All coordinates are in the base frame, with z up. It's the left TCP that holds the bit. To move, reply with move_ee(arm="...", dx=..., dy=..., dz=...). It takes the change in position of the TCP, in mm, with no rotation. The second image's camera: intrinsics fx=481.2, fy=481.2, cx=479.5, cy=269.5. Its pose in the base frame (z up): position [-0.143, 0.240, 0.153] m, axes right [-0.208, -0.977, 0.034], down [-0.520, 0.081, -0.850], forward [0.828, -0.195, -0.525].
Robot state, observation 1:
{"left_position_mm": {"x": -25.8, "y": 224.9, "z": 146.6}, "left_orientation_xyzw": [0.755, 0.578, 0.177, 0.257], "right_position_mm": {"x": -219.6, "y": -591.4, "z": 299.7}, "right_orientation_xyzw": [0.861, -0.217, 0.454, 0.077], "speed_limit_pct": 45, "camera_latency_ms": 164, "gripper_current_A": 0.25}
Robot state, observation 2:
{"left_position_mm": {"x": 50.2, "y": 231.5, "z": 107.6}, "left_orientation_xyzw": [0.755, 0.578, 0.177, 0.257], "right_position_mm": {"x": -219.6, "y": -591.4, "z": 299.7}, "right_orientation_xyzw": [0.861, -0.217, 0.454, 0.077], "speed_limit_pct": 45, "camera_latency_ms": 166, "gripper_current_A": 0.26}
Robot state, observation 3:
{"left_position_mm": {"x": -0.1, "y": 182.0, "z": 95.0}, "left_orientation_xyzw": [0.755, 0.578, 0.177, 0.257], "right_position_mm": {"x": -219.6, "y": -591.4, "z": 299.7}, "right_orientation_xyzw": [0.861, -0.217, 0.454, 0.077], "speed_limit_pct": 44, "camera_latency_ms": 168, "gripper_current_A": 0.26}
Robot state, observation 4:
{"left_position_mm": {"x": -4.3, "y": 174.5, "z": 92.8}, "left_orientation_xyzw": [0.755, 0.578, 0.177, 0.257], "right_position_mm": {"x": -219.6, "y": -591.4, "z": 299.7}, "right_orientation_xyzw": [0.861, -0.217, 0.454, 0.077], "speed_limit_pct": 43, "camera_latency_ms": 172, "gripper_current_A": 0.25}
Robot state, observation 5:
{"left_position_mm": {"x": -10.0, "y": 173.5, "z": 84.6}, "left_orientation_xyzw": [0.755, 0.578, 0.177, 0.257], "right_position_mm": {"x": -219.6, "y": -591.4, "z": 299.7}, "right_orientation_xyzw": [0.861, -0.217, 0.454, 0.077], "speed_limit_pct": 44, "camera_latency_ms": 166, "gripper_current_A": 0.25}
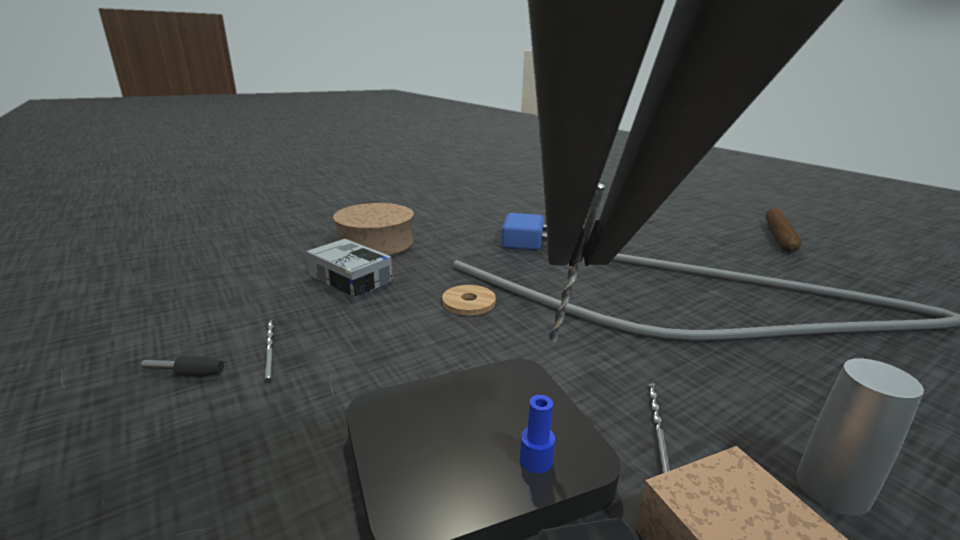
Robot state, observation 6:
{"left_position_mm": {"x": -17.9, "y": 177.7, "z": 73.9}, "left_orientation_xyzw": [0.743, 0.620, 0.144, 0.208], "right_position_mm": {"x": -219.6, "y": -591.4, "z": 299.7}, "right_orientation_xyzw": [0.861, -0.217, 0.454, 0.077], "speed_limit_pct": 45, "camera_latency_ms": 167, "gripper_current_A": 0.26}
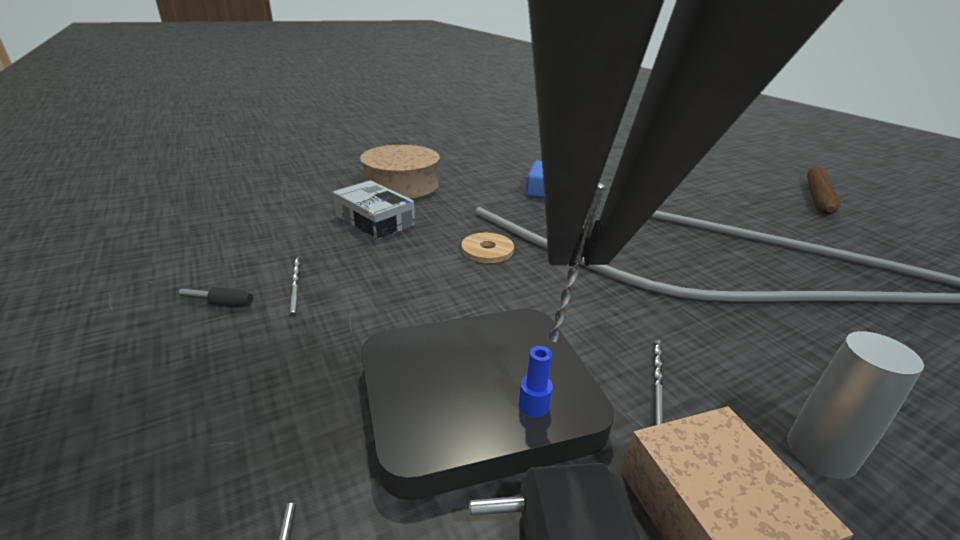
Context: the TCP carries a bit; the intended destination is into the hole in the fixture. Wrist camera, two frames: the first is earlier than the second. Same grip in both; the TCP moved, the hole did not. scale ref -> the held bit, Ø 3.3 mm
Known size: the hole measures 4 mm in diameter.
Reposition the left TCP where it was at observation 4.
move_ee(arm="left", dx=13.6, dy=-3.2, dz=18.9)

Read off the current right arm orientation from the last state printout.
[0.861, -0.217, 0.454, 0.077]

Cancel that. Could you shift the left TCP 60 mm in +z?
move_ee(arm="left", dx=0.0, dy=0.0, dz=60.0)
